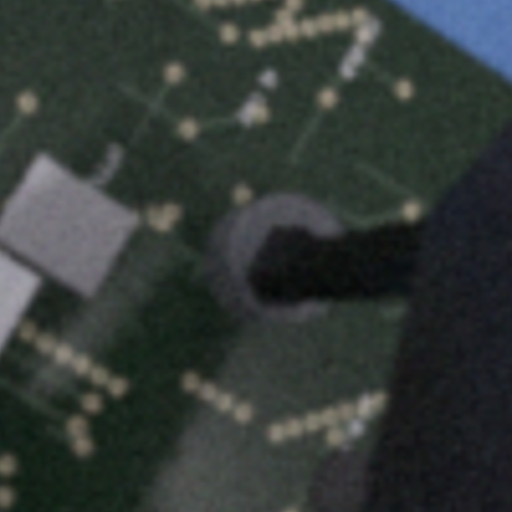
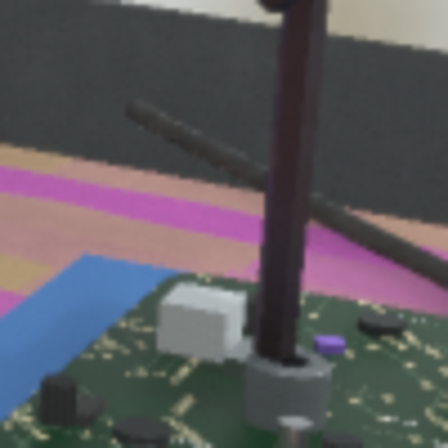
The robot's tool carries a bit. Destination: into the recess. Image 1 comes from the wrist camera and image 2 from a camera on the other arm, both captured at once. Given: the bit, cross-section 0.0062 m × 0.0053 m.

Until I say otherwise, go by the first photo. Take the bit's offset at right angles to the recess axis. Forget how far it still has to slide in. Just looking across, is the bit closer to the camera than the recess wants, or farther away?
closer
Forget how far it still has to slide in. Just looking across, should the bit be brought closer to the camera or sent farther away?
farther away
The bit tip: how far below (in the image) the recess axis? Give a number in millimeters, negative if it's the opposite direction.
+1.3
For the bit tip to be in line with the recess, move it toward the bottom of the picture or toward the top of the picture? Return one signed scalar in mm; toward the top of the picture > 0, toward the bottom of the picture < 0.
+1.3
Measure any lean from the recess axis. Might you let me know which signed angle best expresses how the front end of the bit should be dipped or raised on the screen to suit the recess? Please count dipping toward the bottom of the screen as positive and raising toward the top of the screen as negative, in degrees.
+2.1°
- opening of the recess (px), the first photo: (291, 257)
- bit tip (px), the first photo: (274, 276)
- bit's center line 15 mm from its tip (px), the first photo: (339, 269)
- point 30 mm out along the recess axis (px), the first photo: (422, 224)
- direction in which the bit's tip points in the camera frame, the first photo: [-0.41, 0.26, 0.88]
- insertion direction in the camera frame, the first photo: [-0.37, 0.29, 0.88]
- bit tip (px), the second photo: (273, 354)
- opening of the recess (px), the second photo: (289, 360)
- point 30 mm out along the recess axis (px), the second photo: (312, 145)
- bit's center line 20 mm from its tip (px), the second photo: (286, 214)
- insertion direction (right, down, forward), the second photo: [-0.07, 0.98, 0.19]
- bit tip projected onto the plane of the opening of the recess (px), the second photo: (273, 355)
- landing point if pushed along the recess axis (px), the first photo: (273, 276)
